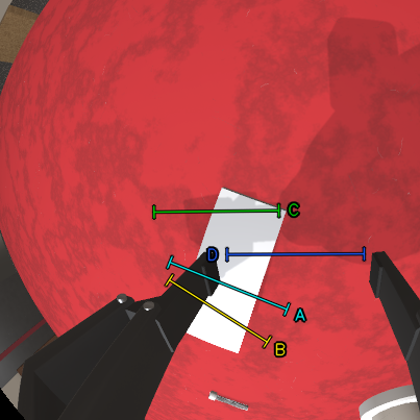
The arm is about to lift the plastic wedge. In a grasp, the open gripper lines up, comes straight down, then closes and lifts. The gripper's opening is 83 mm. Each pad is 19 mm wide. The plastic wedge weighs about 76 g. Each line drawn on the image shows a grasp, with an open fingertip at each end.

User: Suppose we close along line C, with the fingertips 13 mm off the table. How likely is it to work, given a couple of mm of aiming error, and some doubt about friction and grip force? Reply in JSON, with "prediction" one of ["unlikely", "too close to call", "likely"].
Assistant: {"prediction": "unlikely"}
